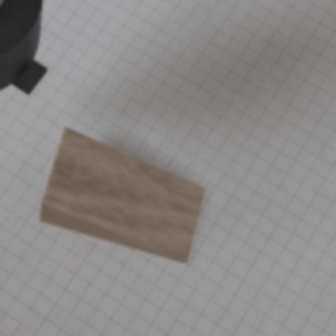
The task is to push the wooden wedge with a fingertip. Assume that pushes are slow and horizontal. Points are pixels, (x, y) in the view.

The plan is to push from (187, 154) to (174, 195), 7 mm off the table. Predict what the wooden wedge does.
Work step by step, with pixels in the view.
In the view, it goes mostly down.
The center of mass is at (103, 192). Projected to the push's height, it's at (102, 196).
The push's line passes right of the center of mass.
Pushing down, right of the center of mass, turns it clockwise.
Answer: It slides, and turns clockwise by about 15° (seen from above).
